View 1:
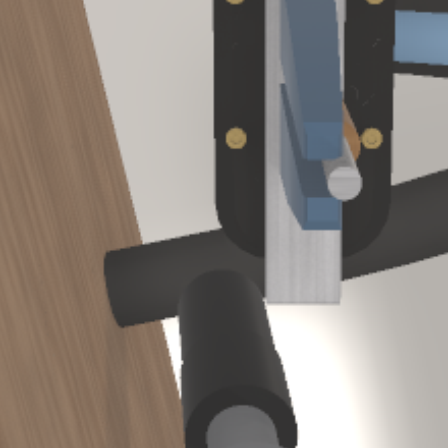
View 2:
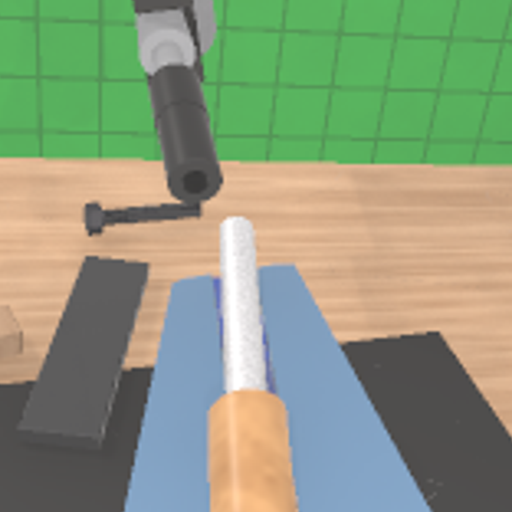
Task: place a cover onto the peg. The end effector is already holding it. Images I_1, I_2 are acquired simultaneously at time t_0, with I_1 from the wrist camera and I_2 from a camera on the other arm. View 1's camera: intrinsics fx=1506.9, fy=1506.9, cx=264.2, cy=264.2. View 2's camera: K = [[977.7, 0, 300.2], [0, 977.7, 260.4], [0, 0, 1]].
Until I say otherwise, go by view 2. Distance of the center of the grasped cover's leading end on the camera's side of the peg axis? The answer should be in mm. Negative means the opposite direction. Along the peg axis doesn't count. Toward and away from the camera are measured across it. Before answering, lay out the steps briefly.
Leading end at [195, 182], peg at [236, 230]
Gap along the axis ≈ 43.3 mm
Pushed straight on, it lands at [195, 324]
Its miss has a component of 92.8 px away from the camera
Scale that way ≈ 5.0 px/mm
Offset = 92.8 / 5.0 = 18.6 mm
So: -18.6
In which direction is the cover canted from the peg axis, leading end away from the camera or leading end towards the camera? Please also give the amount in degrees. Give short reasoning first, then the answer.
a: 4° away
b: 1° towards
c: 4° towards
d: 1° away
Leading end at [195, 182]
50 mm back along its center line: [168, 57]
If it were straight, that would be at [195, 70]
The difference has a component of 13.8 px towards the camera
At about 3.88 px/mm, that's 13.8 / 3.88 = 3.6 mm
Its tail end leans asin(3.6 / 50) = 4° that way, so its leading end points away from the camera
So: a
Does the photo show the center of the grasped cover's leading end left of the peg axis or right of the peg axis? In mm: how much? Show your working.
Leading end at [195, 182], peg at [236, 230]
Gap along the axis ≈ 43.3 mm
Pushed straight on, it lands at [195, 324]
Its miss has a component of 43.2 px left
Scale that way ≈ 6.36 px/mm
Offset = 43.2 / 6.36 = 6.8 mm
So: Left, 6.8 mm
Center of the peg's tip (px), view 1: [344, 183]
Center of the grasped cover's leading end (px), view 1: [221, 309]
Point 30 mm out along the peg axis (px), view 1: [356, 221]
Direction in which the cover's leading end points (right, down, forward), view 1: [-0.08, -0.33, 0.94]
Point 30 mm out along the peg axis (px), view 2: [230, 132]
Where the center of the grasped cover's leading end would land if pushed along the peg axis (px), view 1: [229, 239]
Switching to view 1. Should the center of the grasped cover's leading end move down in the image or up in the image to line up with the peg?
Up
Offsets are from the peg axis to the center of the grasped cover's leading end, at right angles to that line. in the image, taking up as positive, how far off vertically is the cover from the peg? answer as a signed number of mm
-8.7 mm
